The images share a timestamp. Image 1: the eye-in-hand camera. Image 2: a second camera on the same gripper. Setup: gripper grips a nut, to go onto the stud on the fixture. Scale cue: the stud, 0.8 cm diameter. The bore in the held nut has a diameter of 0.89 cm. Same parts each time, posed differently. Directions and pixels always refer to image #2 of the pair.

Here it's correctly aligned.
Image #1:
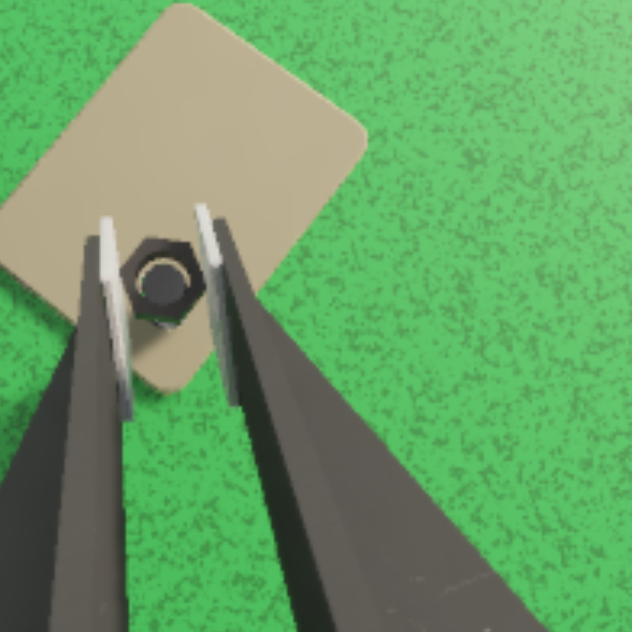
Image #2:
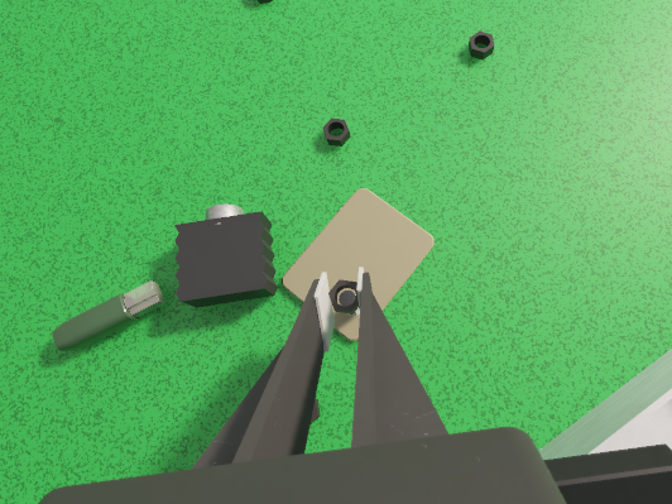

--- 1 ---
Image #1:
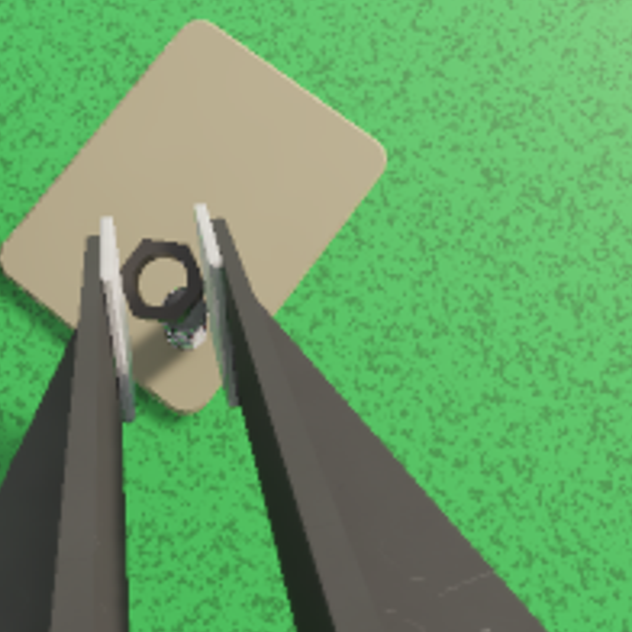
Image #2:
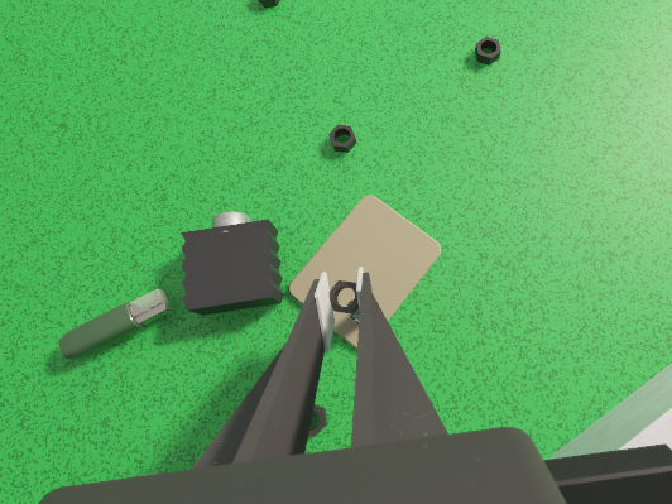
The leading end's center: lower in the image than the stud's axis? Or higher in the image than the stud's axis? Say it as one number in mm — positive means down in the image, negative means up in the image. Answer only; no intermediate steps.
-4.1
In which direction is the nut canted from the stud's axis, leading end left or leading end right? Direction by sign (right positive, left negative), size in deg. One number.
5
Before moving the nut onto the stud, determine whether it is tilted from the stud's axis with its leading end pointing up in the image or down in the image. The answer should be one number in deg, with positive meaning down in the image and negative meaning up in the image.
-3
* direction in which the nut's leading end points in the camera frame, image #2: [0.14, 0.22, 0.96]

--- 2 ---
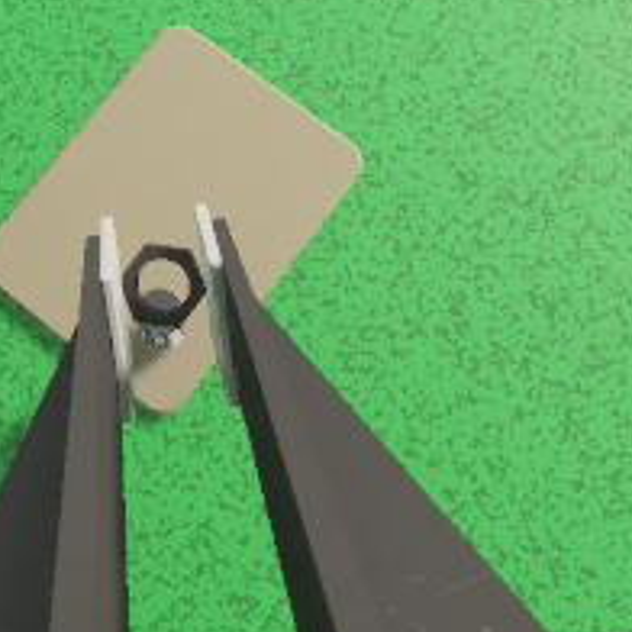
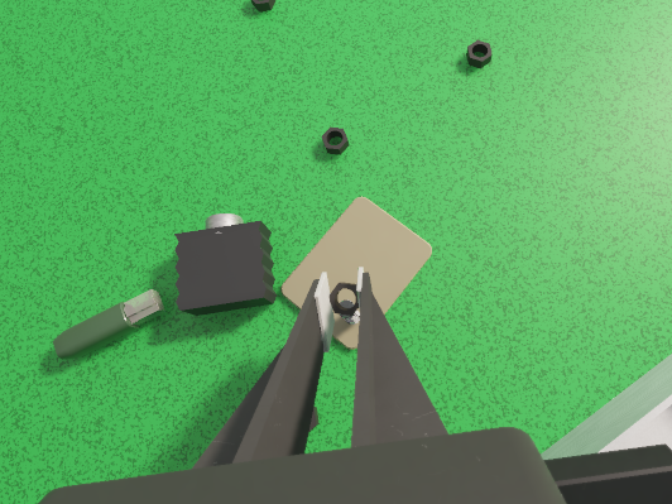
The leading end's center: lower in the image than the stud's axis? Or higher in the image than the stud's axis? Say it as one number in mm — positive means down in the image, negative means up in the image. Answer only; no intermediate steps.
-4.0
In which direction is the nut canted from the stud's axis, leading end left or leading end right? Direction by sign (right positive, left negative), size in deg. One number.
3
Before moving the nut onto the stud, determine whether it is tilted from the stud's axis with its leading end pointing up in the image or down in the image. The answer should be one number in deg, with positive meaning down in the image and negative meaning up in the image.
-15
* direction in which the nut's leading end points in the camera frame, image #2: [0.09, 0.03, 1.00]

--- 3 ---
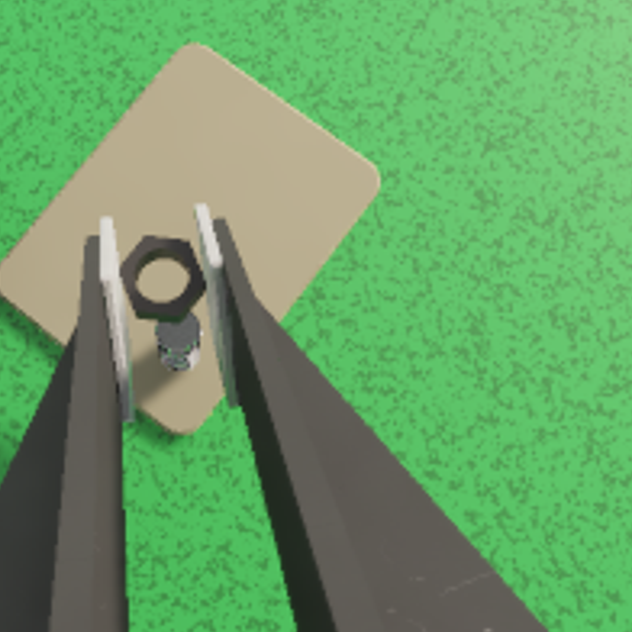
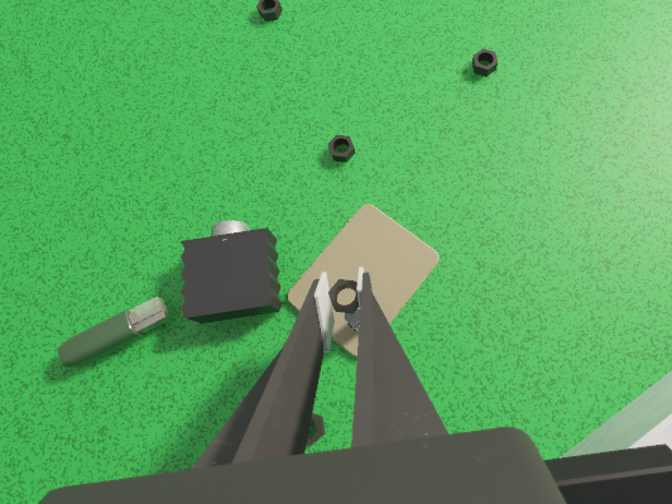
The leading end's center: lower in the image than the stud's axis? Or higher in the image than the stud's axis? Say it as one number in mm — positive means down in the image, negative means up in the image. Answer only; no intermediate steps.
-6.9
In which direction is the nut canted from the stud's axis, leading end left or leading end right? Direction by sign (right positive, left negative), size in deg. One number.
2
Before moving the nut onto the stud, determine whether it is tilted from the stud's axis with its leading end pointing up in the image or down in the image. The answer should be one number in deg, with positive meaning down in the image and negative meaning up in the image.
2
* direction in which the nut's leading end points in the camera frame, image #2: [0.08, 0.35, 0.93]

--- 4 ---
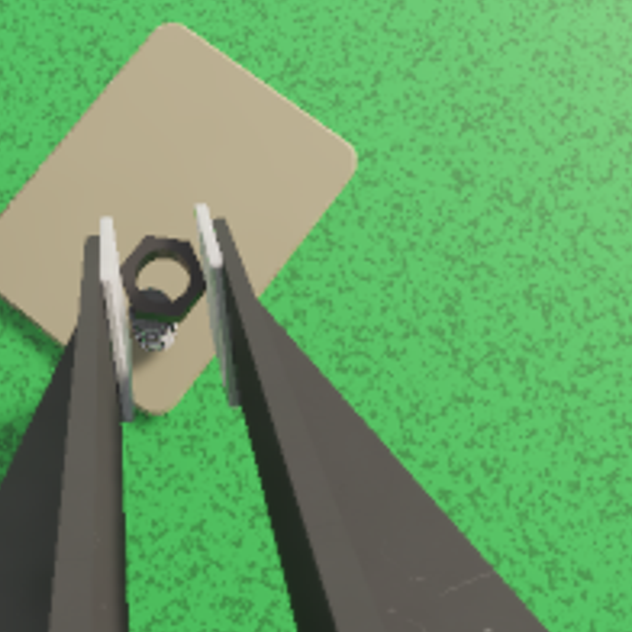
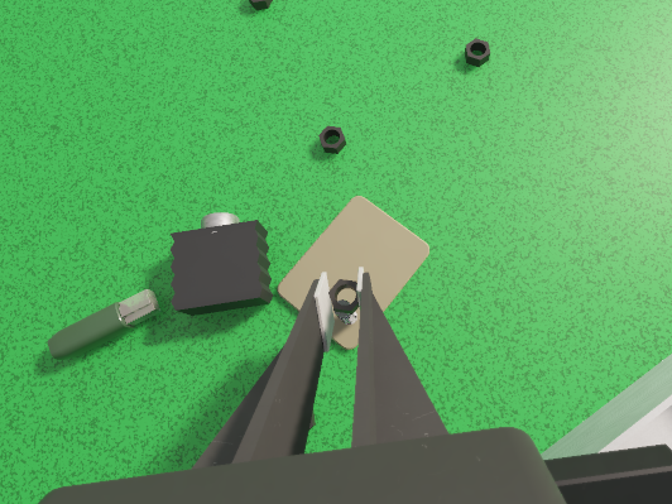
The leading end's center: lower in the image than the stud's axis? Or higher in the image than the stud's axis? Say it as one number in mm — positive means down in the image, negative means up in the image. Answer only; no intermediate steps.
-3.9
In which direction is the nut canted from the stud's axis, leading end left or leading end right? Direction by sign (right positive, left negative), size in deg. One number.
0
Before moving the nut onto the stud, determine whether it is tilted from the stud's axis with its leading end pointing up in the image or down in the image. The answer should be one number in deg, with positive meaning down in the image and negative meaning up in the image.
3
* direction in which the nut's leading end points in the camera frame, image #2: [0.05, 0.34, 0.94]

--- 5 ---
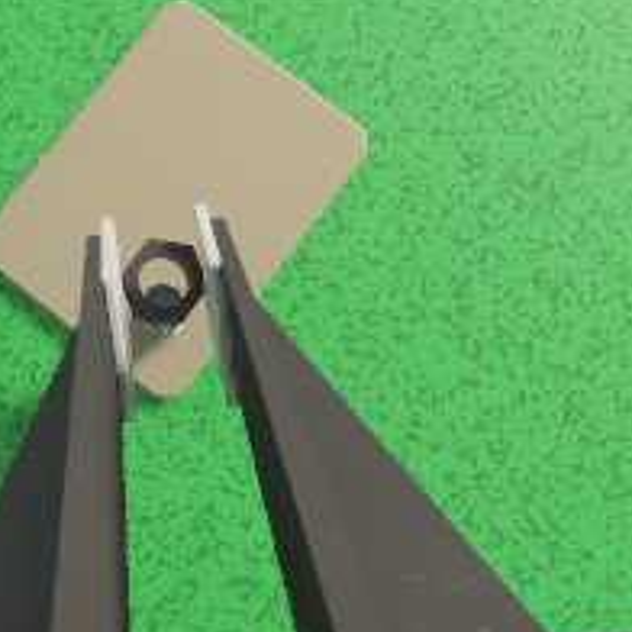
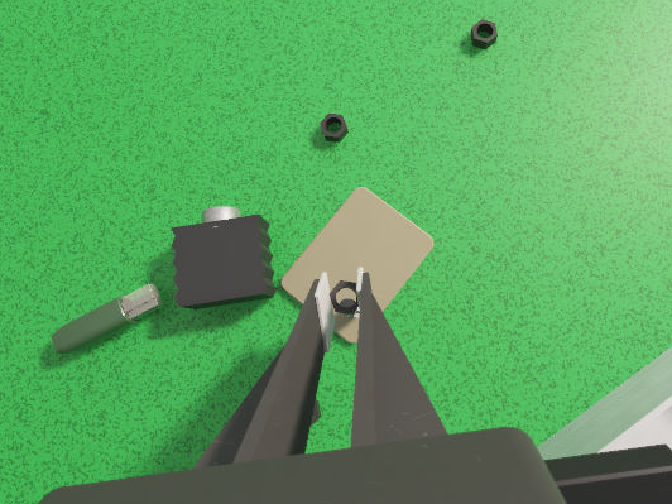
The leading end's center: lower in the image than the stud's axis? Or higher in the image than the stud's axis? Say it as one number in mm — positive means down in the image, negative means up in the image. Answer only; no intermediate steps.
-3.5
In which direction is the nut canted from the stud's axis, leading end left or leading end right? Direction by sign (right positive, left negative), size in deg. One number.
-8
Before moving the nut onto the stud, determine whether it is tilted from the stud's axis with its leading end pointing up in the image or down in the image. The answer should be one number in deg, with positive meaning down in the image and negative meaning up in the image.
1
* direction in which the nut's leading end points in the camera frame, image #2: [-0.11, 0.23, 0.97]
